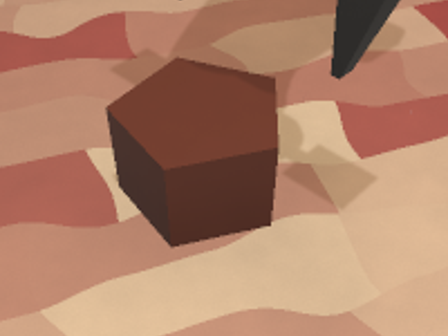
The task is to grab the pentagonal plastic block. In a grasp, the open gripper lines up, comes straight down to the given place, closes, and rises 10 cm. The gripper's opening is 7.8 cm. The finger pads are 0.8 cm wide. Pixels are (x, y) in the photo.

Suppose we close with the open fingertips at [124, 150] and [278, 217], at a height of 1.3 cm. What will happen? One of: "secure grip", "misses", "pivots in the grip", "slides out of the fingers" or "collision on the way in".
secure grip
